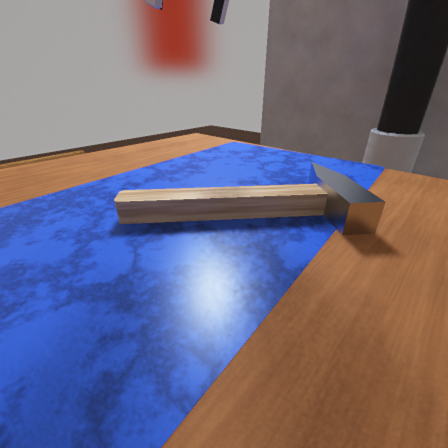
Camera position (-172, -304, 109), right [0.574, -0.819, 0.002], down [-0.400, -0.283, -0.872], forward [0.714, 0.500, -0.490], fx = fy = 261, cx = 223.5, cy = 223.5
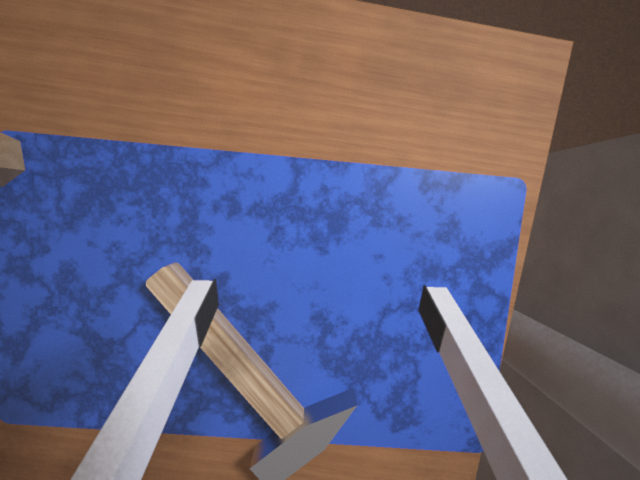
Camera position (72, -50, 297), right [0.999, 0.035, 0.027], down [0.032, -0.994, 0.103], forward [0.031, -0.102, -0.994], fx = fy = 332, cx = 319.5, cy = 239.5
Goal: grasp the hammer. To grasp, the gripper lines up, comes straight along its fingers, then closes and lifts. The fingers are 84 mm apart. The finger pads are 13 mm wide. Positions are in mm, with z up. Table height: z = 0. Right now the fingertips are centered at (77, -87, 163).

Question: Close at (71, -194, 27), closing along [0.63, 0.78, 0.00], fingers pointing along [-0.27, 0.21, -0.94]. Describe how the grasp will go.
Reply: The fingers miss it, and close on air.

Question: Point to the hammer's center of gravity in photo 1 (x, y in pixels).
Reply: (325, 197)
